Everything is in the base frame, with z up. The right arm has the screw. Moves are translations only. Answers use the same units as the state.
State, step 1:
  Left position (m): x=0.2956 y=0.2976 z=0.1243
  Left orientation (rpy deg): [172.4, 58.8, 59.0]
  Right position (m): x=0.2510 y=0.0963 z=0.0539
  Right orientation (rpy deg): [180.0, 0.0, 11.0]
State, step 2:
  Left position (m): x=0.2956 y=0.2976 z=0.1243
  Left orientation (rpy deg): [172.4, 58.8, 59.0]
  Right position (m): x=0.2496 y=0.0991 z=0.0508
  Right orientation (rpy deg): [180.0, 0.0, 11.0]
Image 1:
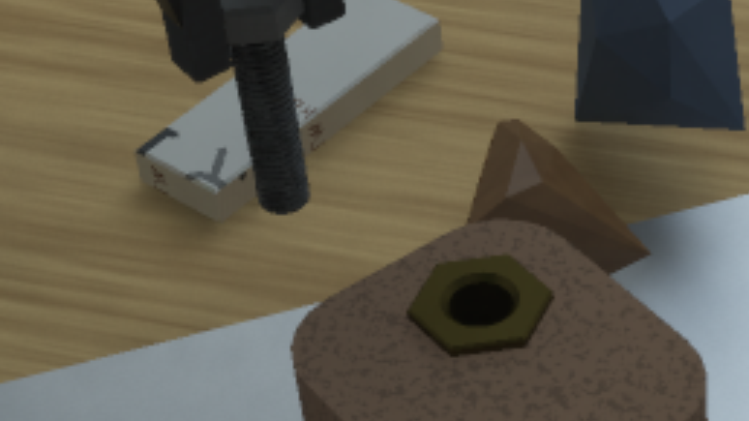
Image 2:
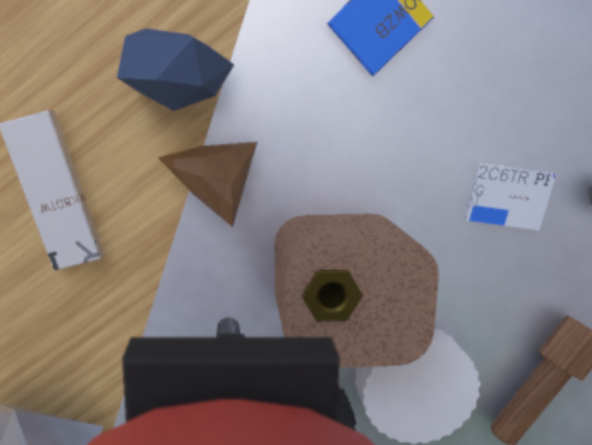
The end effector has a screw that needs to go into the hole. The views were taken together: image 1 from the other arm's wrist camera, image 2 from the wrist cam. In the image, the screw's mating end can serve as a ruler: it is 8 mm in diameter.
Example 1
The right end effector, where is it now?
x=0.2496 y=0.0991 z=0.0508
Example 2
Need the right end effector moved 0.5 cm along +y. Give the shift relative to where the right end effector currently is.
x=0.0000 y=0.0050 z=0.0000
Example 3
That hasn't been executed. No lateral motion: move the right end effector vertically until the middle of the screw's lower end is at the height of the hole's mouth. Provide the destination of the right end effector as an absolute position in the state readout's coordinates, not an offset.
x=0.2496 y=0.0991 z=0.0497
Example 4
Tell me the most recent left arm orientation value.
[172.4, 58.8, 59.0]
